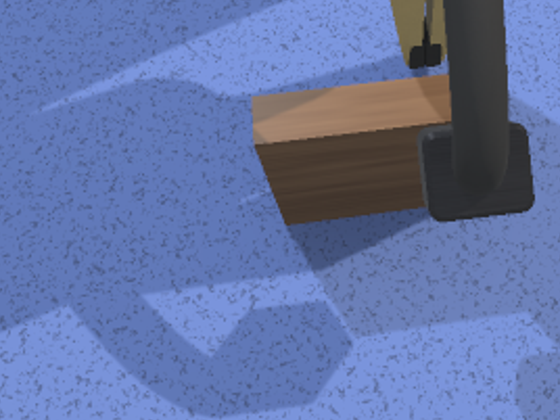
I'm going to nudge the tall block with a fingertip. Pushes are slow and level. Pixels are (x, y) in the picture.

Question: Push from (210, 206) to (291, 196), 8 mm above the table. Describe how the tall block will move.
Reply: It slides along with almost no turn.
